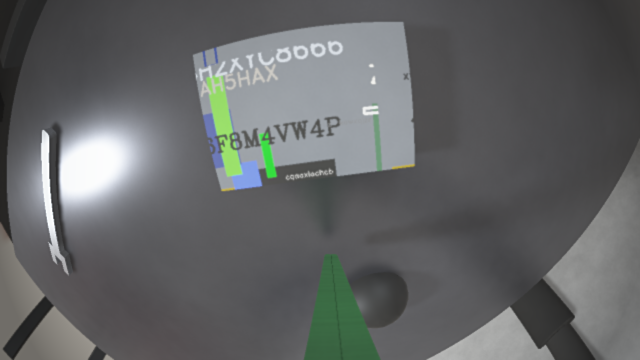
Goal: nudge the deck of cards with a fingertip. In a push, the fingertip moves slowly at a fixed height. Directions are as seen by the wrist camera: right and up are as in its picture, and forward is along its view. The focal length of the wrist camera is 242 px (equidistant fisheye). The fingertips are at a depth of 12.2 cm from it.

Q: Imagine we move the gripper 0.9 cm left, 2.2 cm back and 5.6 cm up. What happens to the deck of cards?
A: It slides along with almost no turn.

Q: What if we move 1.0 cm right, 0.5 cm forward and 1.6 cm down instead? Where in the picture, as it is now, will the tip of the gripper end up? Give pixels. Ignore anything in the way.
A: (347, 281)
